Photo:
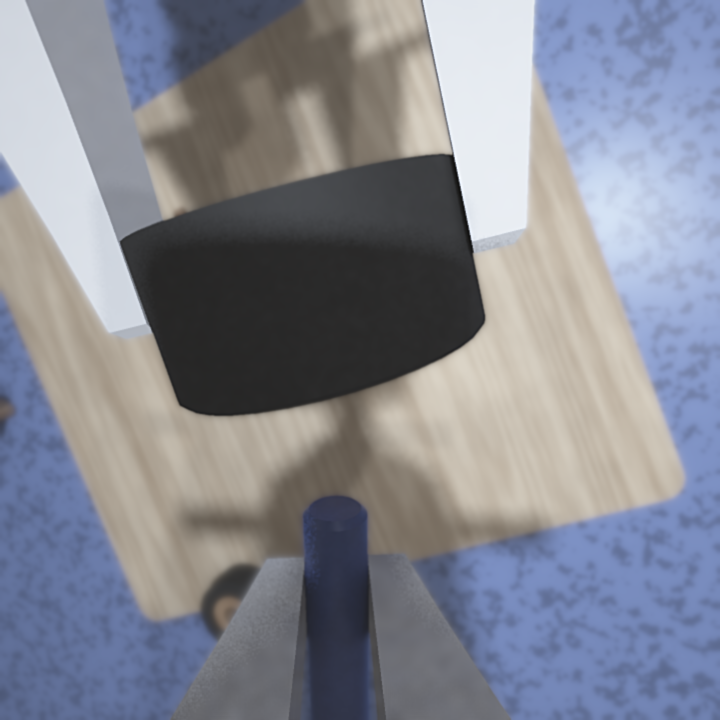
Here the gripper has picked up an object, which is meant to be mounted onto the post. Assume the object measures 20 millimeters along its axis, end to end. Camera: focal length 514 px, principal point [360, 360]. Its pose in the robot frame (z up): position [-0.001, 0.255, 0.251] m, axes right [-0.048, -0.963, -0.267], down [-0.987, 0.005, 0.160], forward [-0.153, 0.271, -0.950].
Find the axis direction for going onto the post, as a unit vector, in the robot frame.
[-1.00, 0.06, -0.06]

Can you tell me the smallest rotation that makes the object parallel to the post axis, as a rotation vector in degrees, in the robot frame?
[1, 5, -13]

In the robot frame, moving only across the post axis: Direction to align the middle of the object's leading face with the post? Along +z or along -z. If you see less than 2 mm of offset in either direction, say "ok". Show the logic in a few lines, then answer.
Move right ≈ -0.2 mm, along [-0.03, -0.95, -0.32]
Move farther from the camera ≈ -0.3 mm, along [0.07, 0.32, -0.95]
z: -0.2 × -0.32 + -0.3 × -0.95 = 0.3 mm
Final answer: ok

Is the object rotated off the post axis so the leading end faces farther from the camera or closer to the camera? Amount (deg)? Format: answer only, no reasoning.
0°

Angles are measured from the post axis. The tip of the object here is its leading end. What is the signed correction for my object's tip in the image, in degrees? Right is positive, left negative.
-14°

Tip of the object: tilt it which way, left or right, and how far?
14° to the left

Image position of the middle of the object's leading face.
[332, 355]

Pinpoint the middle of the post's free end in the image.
[335, 507]

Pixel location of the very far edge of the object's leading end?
[332, 329]

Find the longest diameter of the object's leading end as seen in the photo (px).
317 px

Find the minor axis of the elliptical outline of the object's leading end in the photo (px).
69 px

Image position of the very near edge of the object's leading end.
[334, 401]

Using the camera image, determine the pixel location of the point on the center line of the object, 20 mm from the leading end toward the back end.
[291, 206]

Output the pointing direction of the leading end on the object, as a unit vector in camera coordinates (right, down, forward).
[0.25, 0.94, 0.23]

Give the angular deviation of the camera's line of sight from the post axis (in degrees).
61°

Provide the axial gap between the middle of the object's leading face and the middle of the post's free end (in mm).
22.5 mm

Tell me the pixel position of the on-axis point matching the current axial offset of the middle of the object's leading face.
[331, 355]

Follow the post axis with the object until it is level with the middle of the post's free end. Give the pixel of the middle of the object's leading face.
[336, 506]

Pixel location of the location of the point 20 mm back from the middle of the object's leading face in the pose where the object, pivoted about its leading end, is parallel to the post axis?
[329, 201]
